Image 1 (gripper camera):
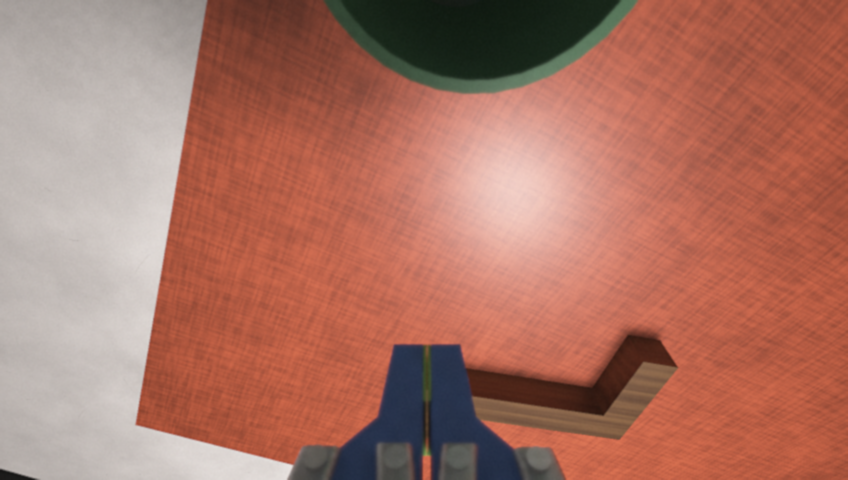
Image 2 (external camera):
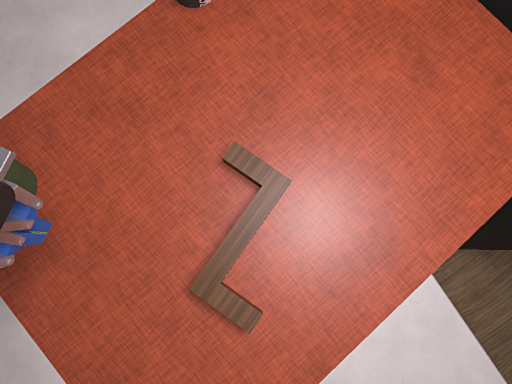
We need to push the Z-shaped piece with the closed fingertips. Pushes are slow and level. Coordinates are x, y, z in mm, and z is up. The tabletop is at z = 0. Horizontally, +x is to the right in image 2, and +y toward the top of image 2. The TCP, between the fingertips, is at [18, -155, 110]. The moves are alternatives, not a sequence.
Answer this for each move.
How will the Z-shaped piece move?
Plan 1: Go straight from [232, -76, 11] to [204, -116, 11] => It slides along with almost no turn.
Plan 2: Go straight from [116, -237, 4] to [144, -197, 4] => It slides along with almost no turn.
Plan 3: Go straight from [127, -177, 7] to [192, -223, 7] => It slides, and turns counterclockwise by about 40° (seen from above).
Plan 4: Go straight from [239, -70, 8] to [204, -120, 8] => It slides along with almost no turn.
